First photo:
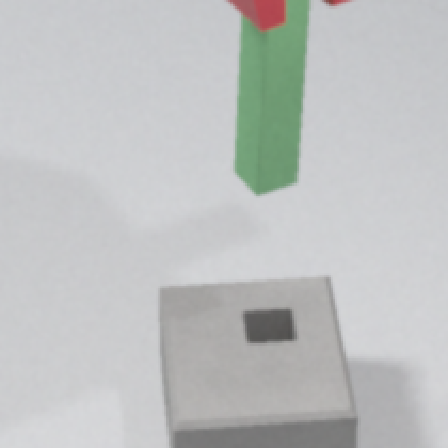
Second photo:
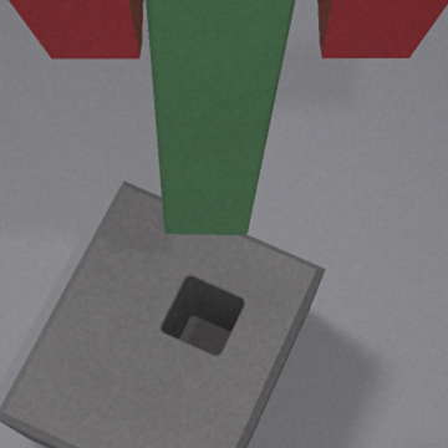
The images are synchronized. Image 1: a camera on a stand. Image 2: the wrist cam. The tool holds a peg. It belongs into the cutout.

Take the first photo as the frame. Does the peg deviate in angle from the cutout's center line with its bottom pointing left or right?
left

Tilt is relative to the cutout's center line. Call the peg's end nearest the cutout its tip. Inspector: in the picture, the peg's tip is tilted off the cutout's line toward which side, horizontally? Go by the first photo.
Left

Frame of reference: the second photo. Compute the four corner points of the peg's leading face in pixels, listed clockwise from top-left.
(165, 156), (247, 158), (248, 235), (164, 234)

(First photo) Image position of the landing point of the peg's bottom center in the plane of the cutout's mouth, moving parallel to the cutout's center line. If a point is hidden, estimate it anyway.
(264, 314)

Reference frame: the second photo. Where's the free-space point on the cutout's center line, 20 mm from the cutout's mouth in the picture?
(201, 264)

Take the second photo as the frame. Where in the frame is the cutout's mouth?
(203, 314)

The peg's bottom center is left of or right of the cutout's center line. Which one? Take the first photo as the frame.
left

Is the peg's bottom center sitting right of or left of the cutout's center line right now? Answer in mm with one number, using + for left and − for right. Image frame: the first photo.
1.1

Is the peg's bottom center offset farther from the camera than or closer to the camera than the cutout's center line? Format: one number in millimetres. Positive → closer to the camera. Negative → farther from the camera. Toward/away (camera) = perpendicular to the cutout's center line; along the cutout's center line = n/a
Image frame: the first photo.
-3.0

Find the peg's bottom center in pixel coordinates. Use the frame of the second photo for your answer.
(206, 195)

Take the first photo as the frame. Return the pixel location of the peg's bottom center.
(265, 176)

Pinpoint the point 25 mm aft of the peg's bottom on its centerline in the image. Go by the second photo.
(214, 52)

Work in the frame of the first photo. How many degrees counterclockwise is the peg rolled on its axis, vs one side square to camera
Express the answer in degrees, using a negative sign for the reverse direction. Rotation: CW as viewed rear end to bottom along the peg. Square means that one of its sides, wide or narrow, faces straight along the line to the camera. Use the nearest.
33

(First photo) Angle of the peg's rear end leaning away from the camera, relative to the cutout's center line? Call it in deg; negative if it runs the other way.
-1

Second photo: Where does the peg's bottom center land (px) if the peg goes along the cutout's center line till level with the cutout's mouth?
(208, 293)

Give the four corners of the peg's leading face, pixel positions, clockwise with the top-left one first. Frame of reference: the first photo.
(232, 170), (273, 156), (298, 182), (257, 196)

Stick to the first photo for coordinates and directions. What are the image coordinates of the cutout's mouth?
(270, 325)

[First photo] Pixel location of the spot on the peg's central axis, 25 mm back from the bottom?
(272, 58)

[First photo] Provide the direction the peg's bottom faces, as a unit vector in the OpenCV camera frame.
[-0.07, 0.78, 0.62]

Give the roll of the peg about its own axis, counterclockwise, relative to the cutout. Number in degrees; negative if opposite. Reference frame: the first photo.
25

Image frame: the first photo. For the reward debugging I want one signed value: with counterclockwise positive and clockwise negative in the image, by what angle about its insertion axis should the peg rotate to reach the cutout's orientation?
-25°
